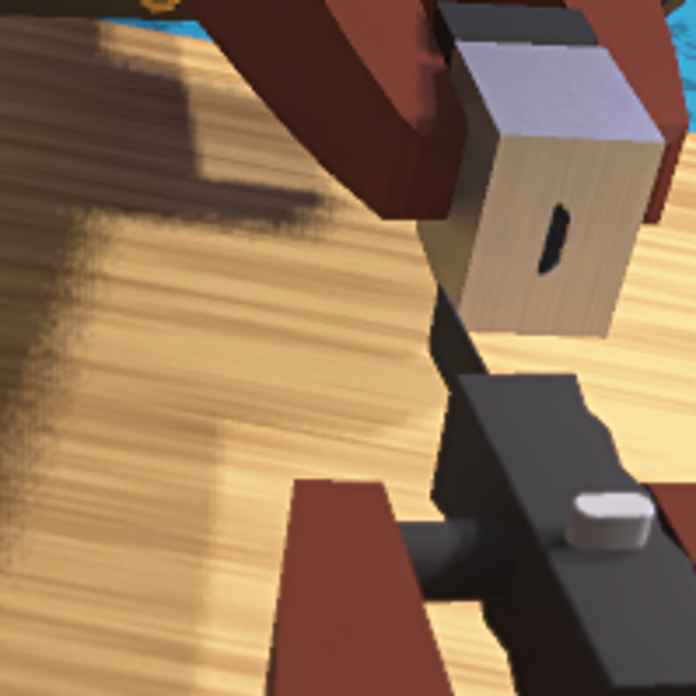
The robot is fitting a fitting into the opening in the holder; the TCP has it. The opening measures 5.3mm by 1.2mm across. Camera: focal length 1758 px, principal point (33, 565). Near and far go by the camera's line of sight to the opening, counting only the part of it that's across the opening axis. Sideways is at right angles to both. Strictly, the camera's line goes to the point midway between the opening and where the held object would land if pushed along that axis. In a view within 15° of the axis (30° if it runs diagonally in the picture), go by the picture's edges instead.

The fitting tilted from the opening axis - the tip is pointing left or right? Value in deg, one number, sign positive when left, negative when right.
4
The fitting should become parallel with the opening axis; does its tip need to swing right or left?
Right
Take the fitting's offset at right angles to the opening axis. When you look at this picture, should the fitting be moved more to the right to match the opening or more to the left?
right
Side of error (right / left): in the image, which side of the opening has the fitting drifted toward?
Left
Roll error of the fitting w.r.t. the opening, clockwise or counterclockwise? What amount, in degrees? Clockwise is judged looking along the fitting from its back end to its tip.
Counterclockwise, 2°
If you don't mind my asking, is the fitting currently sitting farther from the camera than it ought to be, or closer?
closer
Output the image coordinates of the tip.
(437, 315)
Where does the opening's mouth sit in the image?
(555, 240)
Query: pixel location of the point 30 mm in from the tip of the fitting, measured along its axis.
(595, 620)
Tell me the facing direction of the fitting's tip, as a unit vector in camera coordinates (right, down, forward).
[-0.07, -0.61, 0.79]
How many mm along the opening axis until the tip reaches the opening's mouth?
10.4 mm
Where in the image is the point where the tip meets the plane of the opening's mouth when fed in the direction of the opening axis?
(408, 233)
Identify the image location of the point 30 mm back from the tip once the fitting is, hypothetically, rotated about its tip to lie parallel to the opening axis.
(552, 635)
